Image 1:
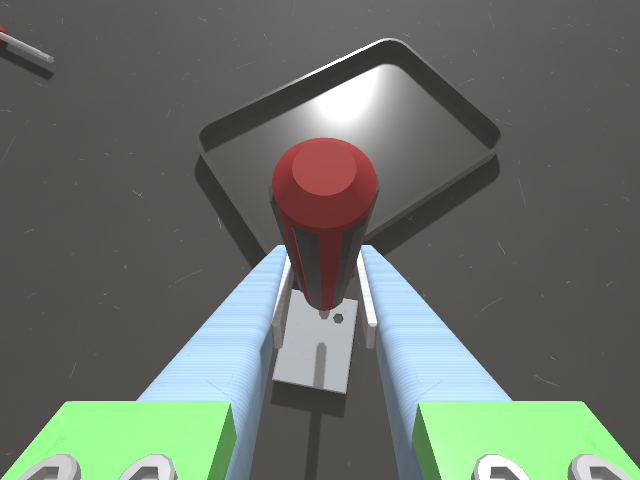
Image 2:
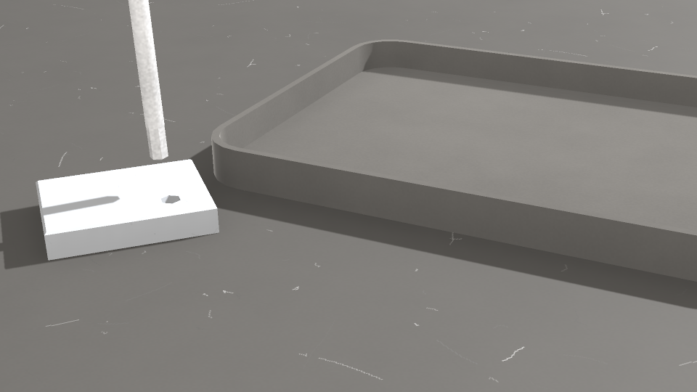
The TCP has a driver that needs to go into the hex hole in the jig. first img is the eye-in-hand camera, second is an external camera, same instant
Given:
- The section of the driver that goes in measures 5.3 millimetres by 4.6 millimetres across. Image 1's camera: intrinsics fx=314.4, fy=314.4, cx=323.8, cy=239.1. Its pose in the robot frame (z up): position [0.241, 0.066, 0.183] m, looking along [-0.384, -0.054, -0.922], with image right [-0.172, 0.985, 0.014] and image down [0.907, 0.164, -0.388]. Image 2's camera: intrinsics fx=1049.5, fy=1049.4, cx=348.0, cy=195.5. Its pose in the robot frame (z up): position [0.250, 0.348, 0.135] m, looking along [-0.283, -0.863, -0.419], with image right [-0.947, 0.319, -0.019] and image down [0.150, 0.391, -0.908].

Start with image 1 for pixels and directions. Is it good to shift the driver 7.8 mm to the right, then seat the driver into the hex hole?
Not yet. Turn the driver 9.9° clockwise, as seen from its back end. Then make that move, and slide it straight in.
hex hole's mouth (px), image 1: (338, 318)
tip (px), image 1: (324, 314)
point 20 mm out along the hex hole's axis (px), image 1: (340, 312)
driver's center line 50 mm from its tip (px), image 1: (324, 295)
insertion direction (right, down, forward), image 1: [-0.01, 0.39, 0.92]
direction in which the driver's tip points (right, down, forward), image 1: [0.00, 0.36, 0.93]
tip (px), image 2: (159, 157)
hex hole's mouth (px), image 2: (170, 199)
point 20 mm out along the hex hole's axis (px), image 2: (164, 134)
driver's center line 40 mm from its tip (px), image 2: (141, 22)
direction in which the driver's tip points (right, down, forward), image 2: [0.05, 0.91, 0.42]
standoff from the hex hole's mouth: 10.2 mm
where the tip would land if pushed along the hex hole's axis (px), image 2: (162, 189)
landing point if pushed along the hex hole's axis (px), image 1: (324, 317)
